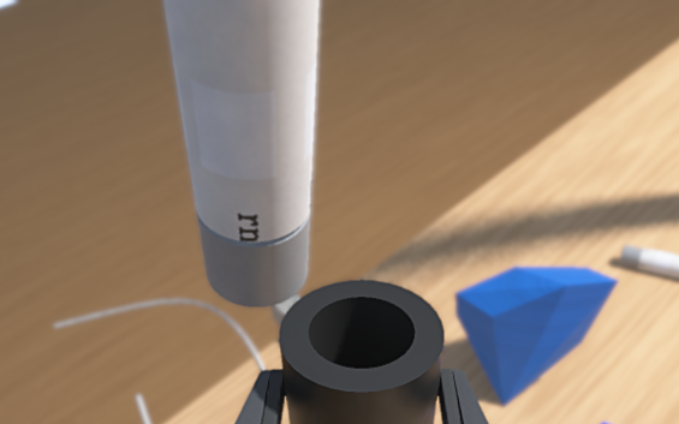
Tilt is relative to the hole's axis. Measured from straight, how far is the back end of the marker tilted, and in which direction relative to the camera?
11.3°, toward the camera

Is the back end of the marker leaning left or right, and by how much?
Right, 4.4°

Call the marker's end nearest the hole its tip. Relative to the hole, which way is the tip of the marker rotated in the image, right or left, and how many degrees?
Left, 4.4 degrees

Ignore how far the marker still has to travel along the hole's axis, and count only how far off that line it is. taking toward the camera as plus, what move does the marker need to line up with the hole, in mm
-2 mm

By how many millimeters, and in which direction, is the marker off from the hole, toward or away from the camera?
2 mm toward the camera

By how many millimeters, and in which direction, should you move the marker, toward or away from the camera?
2 mm away from the camera

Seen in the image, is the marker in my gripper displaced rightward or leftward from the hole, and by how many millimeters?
Leftward, 16 mm

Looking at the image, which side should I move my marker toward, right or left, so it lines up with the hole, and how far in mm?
Right, 16 mm

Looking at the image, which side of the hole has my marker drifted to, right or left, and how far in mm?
Left, 16 mm
